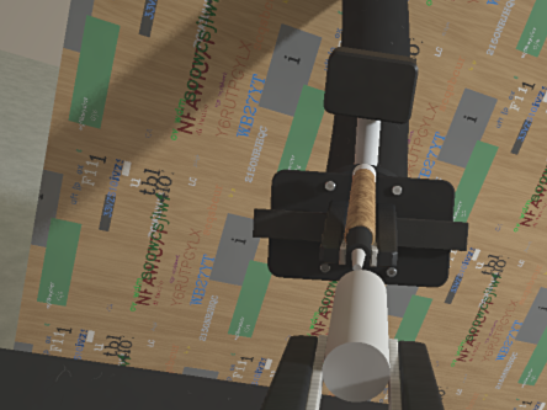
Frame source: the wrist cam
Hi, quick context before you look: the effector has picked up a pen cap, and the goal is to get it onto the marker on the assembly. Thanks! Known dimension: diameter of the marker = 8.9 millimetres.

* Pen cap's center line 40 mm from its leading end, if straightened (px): (356, 376)
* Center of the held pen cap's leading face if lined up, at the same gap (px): (355, 295)
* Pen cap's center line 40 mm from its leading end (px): (356, 369)
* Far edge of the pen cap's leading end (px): (359, 316)
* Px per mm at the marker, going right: 3.3
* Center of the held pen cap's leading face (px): (360, 293)
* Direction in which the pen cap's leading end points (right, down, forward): [0.01, -0.29, 0.96]
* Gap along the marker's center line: 1.92 cm
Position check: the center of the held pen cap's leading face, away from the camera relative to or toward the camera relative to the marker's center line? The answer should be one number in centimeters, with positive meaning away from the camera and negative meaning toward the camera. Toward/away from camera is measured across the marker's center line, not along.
-0.08
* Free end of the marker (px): (357, 268)
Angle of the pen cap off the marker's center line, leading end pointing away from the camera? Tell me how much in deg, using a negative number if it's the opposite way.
3
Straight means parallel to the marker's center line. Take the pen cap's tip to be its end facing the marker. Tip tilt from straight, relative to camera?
3° away from the camera.
